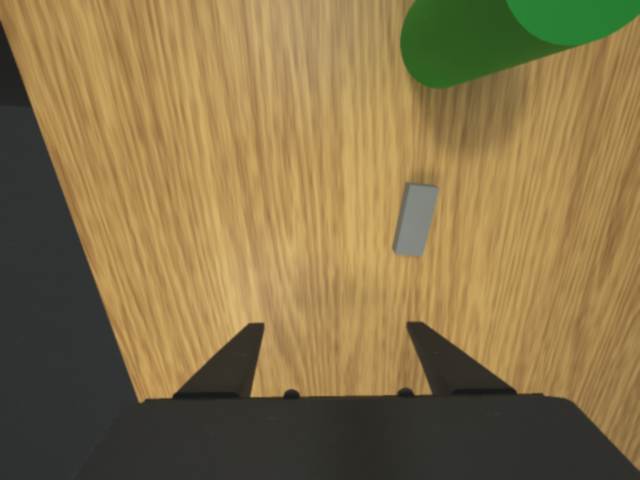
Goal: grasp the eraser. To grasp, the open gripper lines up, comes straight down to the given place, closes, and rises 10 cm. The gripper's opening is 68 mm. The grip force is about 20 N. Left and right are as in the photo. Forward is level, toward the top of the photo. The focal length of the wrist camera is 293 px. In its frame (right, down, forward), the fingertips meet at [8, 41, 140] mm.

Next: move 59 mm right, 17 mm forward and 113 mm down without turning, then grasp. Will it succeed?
Yes

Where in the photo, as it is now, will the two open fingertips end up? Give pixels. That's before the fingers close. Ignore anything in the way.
[357, 221] and [439, 221]

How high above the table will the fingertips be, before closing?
5 mm
